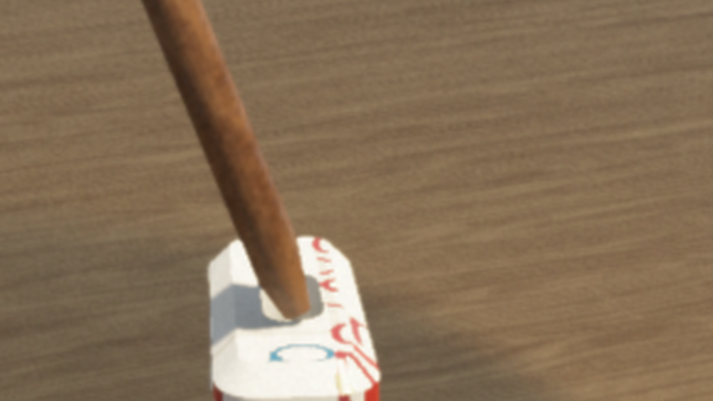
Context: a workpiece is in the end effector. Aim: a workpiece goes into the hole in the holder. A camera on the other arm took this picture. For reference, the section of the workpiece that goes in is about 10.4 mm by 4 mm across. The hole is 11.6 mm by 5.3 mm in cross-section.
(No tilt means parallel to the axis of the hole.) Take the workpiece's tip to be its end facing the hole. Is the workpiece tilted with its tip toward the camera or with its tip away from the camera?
It's tilted 5° with its tip toward the camera.
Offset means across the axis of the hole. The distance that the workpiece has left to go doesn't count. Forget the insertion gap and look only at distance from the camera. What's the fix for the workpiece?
Move it away from the camera.
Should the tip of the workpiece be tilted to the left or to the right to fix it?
The tip should be tilted to the left.
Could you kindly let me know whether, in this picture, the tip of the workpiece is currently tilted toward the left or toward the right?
The tip is tilted toward the right.
